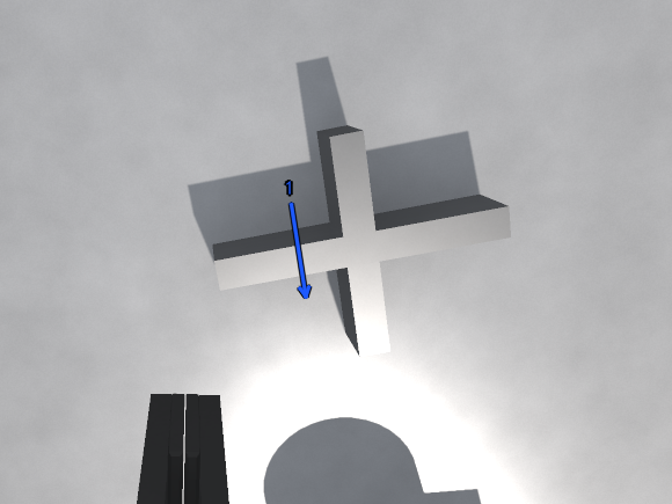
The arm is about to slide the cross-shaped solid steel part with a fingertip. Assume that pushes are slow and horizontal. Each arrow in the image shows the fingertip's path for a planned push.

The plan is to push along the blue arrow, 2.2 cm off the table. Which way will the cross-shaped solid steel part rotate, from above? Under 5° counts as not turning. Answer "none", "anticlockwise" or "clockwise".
anticlockwise

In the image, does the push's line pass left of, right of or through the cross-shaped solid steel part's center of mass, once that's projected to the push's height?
Left of it

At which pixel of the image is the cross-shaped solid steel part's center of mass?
[353, 241]

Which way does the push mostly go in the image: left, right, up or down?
down

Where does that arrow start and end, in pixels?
From [291, 204] to [305, 296]
